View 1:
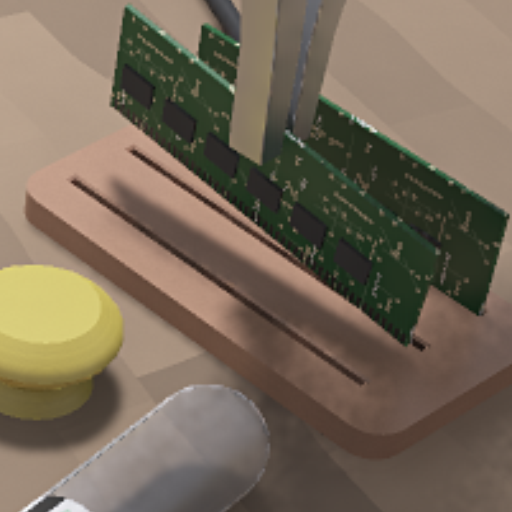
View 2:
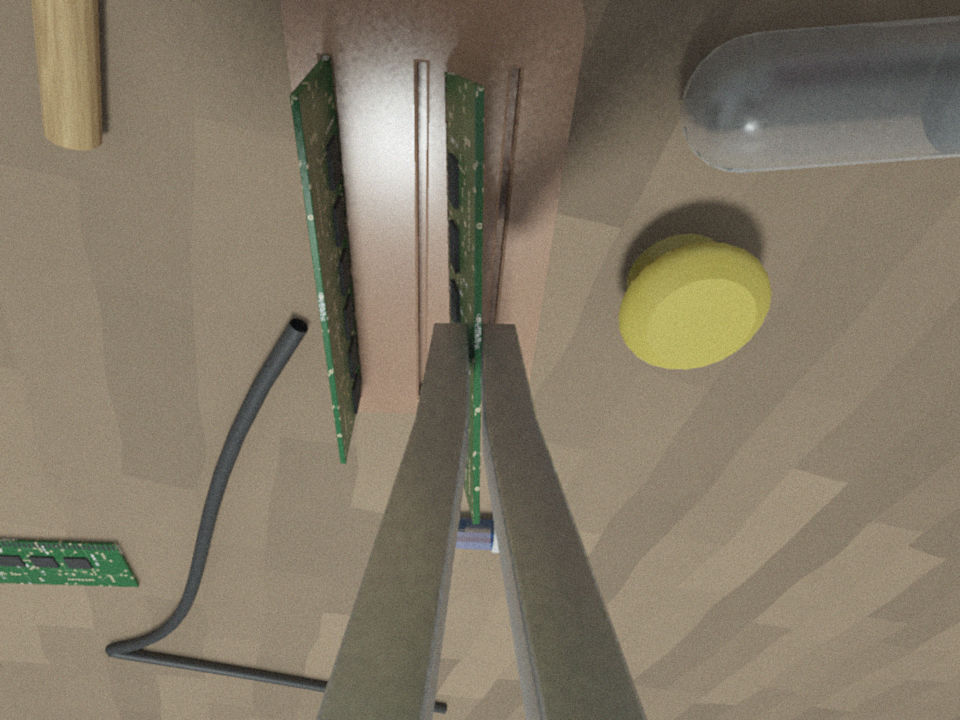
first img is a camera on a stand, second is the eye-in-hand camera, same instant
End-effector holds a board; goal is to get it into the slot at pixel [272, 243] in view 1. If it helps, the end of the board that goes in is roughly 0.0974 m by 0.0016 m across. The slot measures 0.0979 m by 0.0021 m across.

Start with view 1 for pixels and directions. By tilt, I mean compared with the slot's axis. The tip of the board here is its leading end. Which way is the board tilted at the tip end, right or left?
Left
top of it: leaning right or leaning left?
right
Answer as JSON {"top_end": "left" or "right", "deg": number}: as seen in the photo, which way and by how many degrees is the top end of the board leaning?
{"top_end": "right", "deg": 2}
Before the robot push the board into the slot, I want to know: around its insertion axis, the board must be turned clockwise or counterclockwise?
Clockwise
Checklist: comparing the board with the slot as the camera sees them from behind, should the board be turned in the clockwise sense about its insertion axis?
Yes
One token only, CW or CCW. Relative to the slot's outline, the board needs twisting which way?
CW
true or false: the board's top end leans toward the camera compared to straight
true
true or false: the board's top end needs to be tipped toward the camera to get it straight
false
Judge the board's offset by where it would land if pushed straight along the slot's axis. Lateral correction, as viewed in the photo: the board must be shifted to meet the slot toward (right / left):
Right
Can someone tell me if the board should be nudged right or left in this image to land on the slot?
It should be nudged right.
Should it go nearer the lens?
No
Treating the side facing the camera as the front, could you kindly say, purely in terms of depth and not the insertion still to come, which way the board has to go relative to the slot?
Toward the back
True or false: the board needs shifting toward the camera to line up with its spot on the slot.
False
